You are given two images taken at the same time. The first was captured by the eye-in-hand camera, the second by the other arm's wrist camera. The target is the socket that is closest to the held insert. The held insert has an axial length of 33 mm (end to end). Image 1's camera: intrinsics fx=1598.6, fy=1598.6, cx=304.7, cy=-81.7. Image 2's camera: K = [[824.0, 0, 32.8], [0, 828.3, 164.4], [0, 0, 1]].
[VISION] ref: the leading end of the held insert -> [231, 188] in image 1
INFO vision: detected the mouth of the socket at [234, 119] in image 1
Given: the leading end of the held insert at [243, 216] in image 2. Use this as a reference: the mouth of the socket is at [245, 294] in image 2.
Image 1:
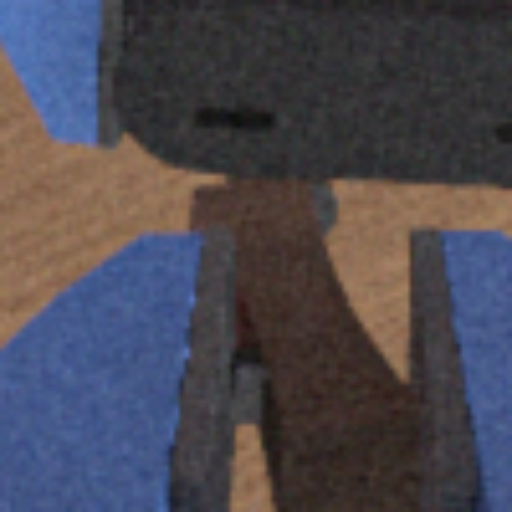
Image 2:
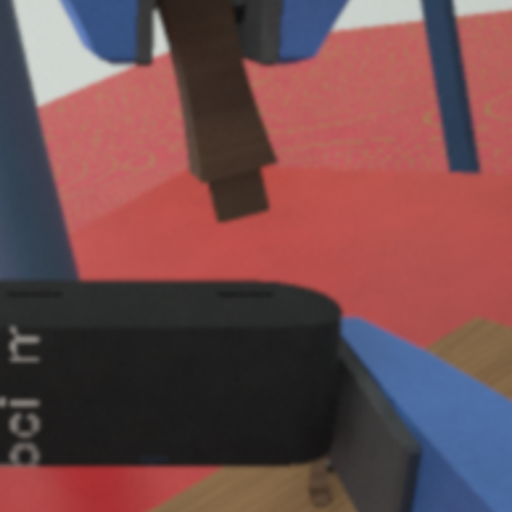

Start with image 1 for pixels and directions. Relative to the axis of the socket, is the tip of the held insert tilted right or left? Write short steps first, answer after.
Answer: Tip at [231, 188]
30 mm back along its center line: [339, 444]
If it were straight, that would be at [203, 439]
The difference has a component of 136.4 px right
At about 16.95 px/mm, that's 136.4 / 16.95 = 8.0 mm
Its rear end leans asin(8.0 / 30) = 15° that way, so its tip points left
So: Left

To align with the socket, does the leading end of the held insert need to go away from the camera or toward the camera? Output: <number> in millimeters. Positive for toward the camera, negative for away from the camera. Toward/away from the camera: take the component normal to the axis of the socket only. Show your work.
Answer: Image 1: tip at [231, 188], socket at [234, 119]
Image 2: tip at [243, 216], socket at [245, 294]
Let g be the gap along the axis, d the offset away from image 1's camera, and s the offset to the right in image 1
s ≈ 0.3 mm
In image 1 it looks 5.2 mm out along the axis: 0.45 g + 0.89 d = 5.2
In image 2 it looks 8.9 mm out along the axis: 0.95 g + 0.32 d - 0.06 s = 8.9
Solving: g = 8.9 mm, d = 1.3 mm
So: +1.3

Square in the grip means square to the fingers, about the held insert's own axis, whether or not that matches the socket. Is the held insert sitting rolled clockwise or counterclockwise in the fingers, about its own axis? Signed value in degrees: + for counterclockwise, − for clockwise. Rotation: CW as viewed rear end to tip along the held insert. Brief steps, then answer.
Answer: Across its tip, its midline runs from [190, 192] to [270, 185]
Square in the fingers, that would run from [190, 194] to [270, 182]
So it's rolled about 3° clockwise
So: -3

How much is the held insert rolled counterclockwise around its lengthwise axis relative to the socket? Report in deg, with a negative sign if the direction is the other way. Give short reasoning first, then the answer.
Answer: Across its tip, its midline runs from [190, 192] to [270, 185]
Matched to the socket, that would run from [190, 192] to [270, 185]
So it's rolled about 0°
So: 0

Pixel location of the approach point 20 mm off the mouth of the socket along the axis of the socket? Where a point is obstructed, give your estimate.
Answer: [220, 249]

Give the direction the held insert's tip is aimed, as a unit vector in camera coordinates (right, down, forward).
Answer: [-0.26, -0.35, 0.90]

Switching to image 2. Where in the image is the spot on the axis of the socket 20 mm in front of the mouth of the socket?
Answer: [253, 123]

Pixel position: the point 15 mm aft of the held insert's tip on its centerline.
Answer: [213, 91]

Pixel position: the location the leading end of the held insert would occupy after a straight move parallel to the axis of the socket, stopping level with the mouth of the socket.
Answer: [240, 290]

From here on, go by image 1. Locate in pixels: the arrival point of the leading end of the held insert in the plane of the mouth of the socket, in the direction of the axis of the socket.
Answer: [237, 134]
